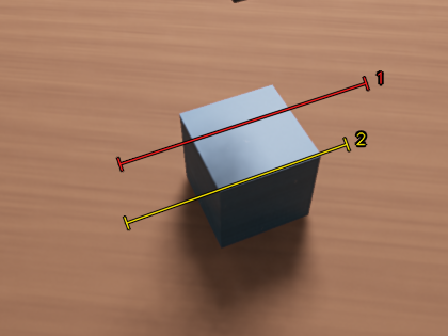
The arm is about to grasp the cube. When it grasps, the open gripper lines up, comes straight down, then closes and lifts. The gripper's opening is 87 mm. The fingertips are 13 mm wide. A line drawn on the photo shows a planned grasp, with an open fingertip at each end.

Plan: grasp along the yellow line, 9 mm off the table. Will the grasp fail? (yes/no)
no
